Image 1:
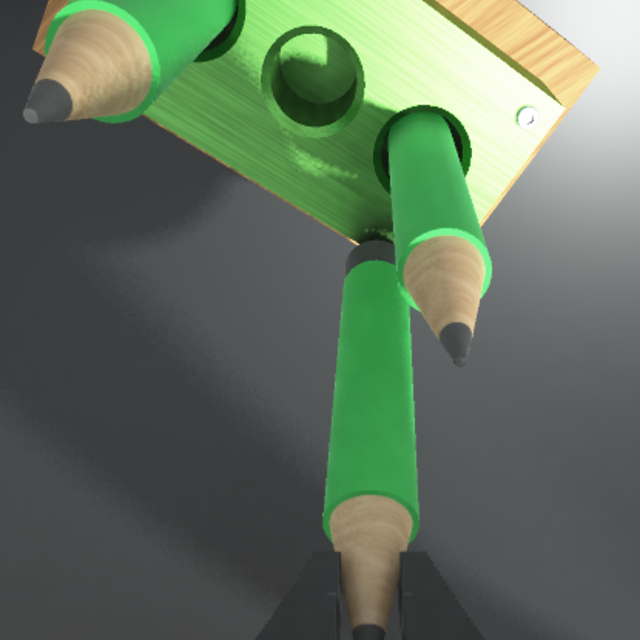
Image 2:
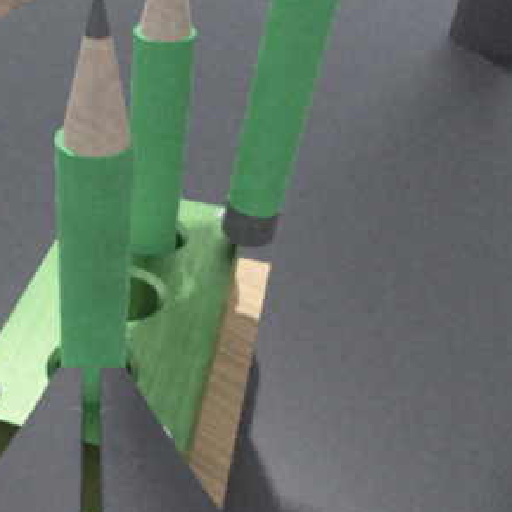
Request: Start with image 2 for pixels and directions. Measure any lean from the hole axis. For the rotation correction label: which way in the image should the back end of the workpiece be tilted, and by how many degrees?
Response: Left, 4°
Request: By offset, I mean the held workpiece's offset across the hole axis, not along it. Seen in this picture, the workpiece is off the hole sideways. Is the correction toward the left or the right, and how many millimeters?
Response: Toward the left, 29.7 mm
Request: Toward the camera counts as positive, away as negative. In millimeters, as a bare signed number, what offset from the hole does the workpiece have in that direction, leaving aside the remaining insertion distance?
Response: -28.1
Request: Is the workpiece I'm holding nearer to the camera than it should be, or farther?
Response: It's farther than it should be.
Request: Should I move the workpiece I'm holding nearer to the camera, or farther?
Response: I should move it nearer.
